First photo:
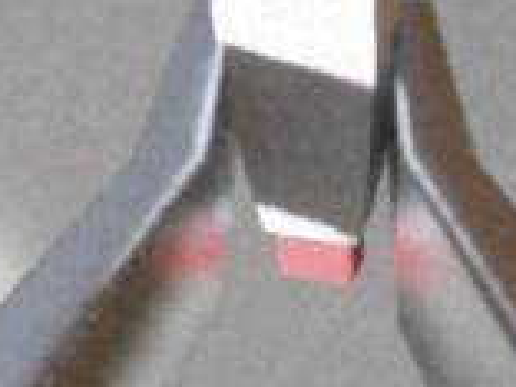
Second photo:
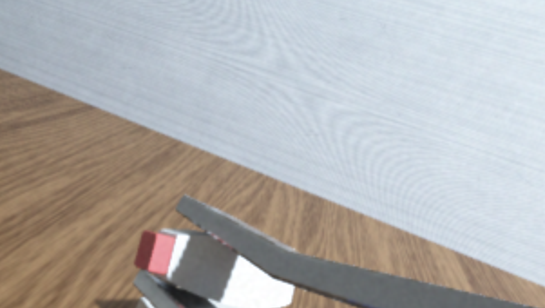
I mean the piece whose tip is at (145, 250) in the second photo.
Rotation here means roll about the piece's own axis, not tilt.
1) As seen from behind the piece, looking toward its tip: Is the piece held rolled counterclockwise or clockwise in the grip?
clockwise
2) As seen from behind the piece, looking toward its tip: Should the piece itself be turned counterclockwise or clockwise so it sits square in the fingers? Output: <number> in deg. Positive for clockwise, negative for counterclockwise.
-17
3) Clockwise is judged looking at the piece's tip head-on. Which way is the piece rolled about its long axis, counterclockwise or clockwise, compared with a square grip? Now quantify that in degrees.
counterclockwise, 17 deg
